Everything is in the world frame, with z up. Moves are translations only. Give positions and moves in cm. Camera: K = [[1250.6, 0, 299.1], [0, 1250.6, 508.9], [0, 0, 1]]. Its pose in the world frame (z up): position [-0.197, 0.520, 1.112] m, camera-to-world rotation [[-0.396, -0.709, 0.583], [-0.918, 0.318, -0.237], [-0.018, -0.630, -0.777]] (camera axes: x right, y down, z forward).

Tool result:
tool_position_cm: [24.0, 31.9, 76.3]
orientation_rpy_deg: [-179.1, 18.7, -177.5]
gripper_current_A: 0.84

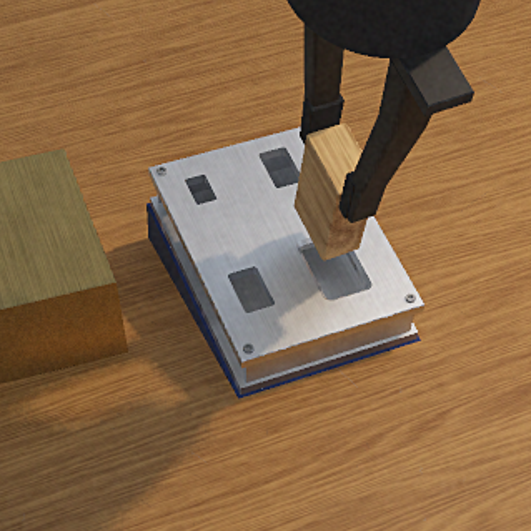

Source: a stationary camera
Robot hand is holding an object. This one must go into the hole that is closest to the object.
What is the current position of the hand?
[24.0, 31.9, 76.3]
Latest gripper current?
0.84 A
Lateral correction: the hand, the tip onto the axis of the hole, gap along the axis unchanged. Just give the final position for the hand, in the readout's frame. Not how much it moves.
[23.0, 31.8, 76.1]
